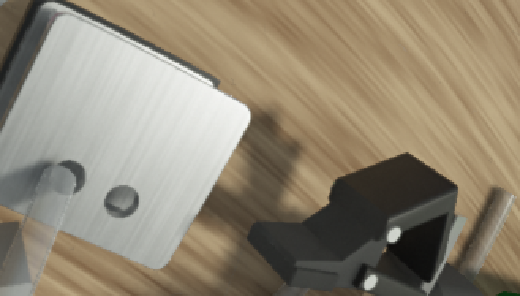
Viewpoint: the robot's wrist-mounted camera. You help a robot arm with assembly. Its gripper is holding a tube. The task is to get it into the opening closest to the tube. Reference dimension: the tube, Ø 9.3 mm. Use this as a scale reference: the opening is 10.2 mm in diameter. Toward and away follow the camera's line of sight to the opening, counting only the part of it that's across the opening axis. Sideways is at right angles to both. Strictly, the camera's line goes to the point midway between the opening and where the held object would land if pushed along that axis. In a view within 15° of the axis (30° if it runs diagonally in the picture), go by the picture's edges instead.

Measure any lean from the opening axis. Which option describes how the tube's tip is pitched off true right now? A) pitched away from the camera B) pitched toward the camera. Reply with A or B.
B

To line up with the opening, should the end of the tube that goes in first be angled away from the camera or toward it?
away

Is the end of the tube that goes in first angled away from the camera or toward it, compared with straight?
toward

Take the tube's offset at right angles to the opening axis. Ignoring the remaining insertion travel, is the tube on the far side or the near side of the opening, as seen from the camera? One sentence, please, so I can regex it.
It is on the near side.

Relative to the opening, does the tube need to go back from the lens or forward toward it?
Back from the lens, 1.9 mm.

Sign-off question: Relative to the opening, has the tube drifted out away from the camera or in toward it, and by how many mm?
In toward the camera, 1.9 mm

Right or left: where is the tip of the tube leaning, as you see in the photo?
right

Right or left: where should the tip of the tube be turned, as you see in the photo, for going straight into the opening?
left

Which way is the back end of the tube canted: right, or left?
It's canted left.

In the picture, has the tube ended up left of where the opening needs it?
Yes

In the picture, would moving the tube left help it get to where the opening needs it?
No
